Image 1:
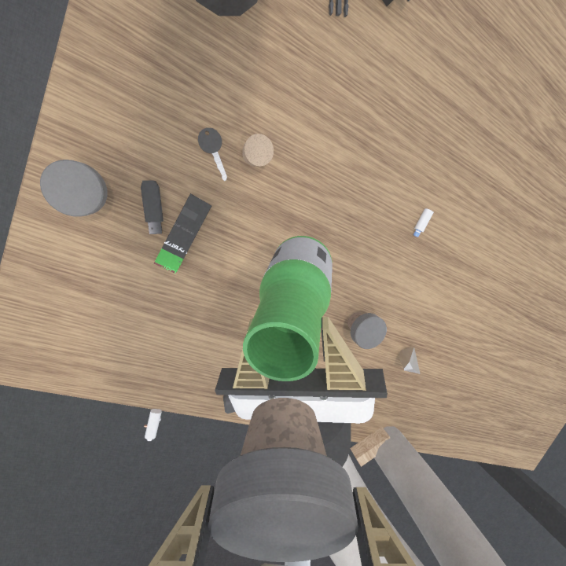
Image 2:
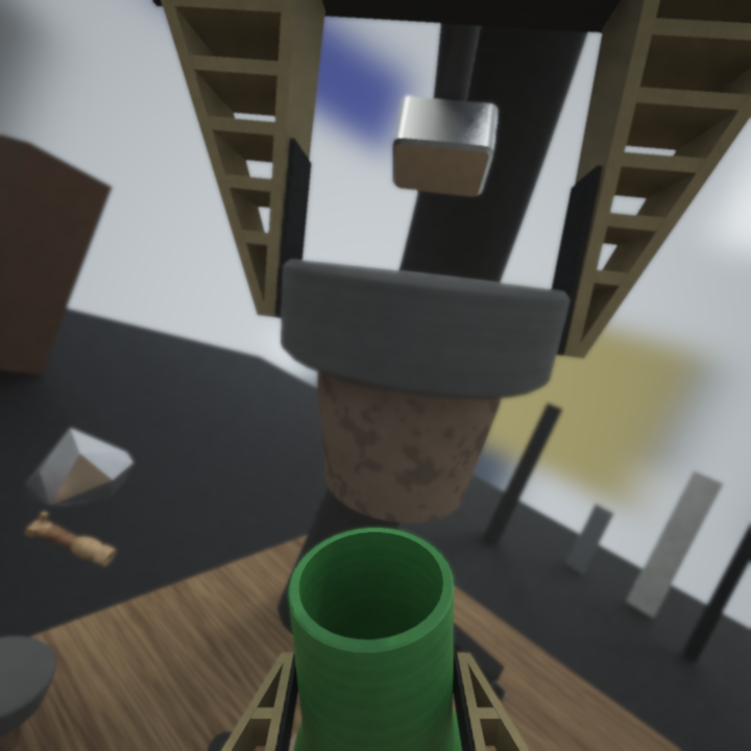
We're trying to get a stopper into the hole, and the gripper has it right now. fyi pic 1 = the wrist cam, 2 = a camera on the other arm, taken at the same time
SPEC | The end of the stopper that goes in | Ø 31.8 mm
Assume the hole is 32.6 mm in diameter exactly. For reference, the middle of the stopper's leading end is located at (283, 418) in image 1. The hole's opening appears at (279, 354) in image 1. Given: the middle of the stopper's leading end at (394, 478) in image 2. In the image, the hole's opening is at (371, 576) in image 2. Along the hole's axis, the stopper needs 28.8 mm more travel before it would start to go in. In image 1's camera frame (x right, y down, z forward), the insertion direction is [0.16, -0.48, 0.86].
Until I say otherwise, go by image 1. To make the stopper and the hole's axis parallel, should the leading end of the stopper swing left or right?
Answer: right
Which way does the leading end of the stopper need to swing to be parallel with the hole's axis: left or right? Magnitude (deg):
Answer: right, 9 deg
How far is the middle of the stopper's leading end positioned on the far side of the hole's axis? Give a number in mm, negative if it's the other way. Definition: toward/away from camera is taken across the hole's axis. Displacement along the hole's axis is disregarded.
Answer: +7
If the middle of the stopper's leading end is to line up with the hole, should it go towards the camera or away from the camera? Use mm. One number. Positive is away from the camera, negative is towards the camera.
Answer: -7
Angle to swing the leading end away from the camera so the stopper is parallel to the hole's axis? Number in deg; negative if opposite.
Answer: 0
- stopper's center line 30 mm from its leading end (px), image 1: (283, 504)
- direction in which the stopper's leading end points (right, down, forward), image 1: [0.01, -0.51, 0.86]
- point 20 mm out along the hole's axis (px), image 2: (367, 497)
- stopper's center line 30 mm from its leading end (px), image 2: (416, 321)
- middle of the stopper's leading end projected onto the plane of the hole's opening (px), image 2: (398, 605)
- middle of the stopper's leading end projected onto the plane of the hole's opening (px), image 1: (293, 367)
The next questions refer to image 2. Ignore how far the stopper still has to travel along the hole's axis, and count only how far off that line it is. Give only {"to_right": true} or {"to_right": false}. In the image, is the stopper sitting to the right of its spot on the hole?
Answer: {"to_right": true}
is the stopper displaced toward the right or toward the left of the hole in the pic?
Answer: toward the right
